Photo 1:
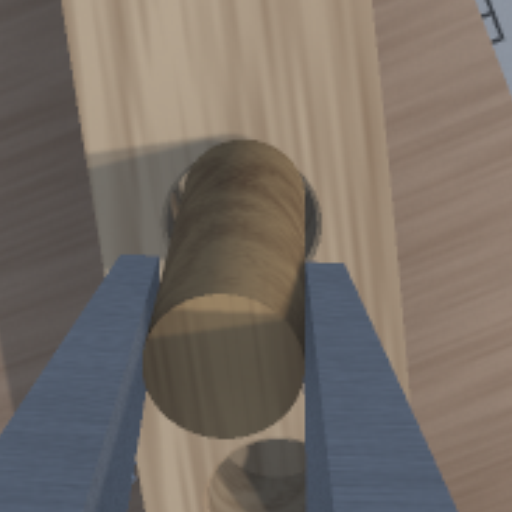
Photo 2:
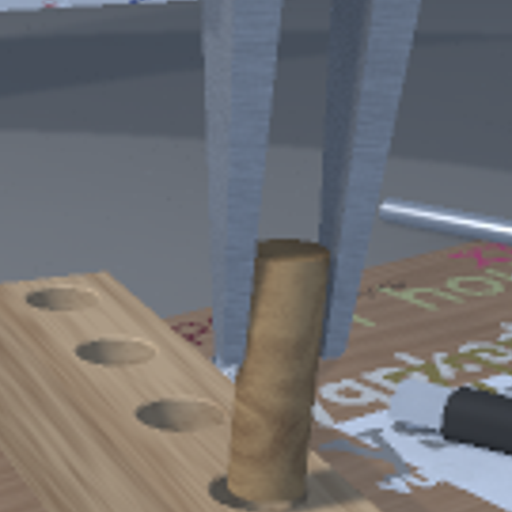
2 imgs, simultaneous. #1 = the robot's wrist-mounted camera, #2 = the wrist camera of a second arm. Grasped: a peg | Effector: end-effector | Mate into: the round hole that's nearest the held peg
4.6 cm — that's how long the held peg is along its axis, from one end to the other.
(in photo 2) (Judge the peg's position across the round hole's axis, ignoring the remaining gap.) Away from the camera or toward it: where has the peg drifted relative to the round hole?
Toward it

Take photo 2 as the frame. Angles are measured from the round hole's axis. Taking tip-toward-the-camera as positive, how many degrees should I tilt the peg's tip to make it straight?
-2 degrees

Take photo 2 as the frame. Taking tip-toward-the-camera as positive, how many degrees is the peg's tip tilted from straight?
2 degrees

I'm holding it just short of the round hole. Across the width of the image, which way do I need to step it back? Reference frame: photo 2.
To the left.
